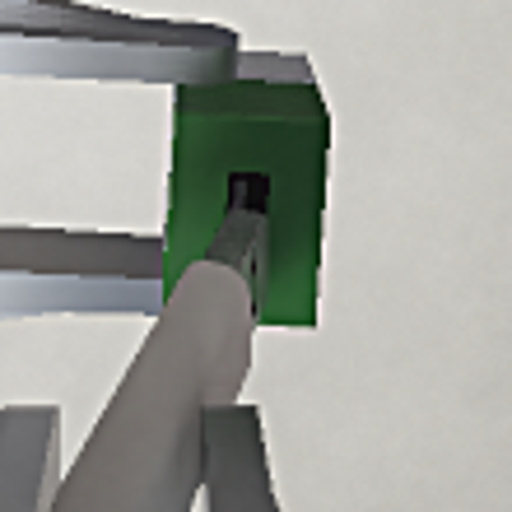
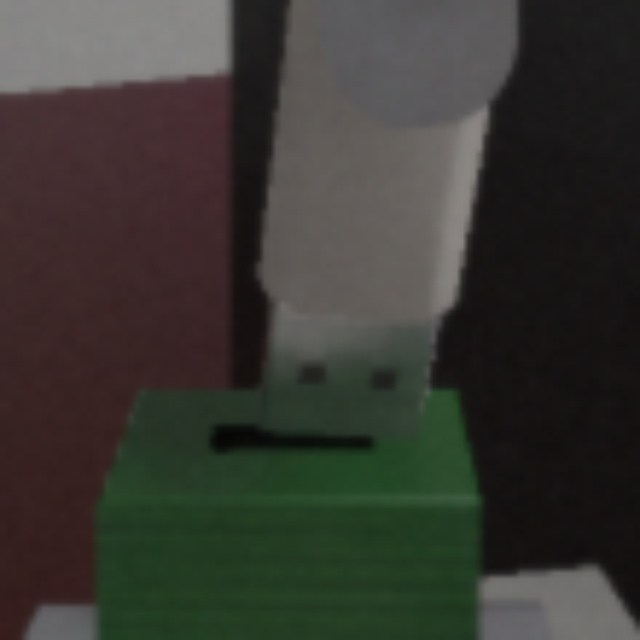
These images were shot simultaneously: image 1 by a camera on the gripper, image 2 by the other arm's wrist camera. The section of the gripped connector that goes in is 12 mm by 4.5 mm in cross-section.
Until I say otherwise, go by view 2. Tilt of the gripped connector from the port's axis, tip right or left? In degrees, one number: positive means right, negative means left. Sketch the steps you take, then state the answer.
Tip at (337, 415)
20 mm back along its center line: (370, 191)
If it were straight, that would be at (337, 151)
The difference has a component of 30.5 px right
At about 13.6 px/mm, that's 30.5 / 13.6 = 2.2 mm
Its rear end leans asin(2.2 / 20) = 6° that way, so its tip points left
So: -6
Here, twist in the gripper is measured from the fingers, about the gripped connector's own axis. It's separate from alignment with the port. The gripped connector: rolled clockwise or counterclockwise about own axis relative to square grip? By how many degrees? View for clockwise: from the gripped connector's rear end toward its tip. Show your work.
Across its tip, its midline runs from (258, 410) to (416, 420)
Square in the fingers, that would run from (259, 409) to (416, 421)
So it's rolled about 1° counterclockwise
So: counterclockwise, 1°
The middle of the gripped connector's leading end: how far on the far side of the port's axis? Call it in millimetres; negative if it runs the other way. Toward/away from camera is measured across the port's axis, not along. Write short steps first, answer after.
View 2: tip at (337, 415), port at (293, 437)
View 1: tip at (248, 255), port at (246, 222)
Let g be the gap along the axis, d the offset away from view 2's camera, and s the offset to the right in view 2
s ≈ 3.4 mm
In view 2 it looks 1.4 mm out along the axis: 0.92 g + 0.4 d - 0.01 s = 1.4
In view 1 it looks -0.2 mm across the axis (right is positive): 0.98 d - 0.18 s = -0.2
Solving: g = 1.4 mm, d = 0.4 mm
So: 0.4
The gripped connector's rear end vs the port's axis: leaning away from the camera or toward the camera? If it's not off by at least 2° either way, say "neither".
toward
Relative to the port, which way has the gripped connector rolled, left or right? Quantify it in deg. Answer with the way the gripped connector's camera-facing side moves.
right, 3°
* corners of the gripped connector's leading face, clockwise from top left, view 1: (230, 206), (267, 213), (267, 304), (231, 296)
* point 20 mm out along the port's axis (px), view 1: (259, 317)
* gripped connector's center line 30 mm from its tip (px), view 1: (156, 440)
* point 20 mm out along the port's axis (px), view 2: (292, 171)
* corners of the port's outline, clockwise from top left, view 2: (213, 423), (374, 422), (376, 451), (207, 452)
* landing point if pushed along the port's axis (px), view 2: (337, 434)
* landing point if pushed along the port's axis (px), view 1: (248, 249)
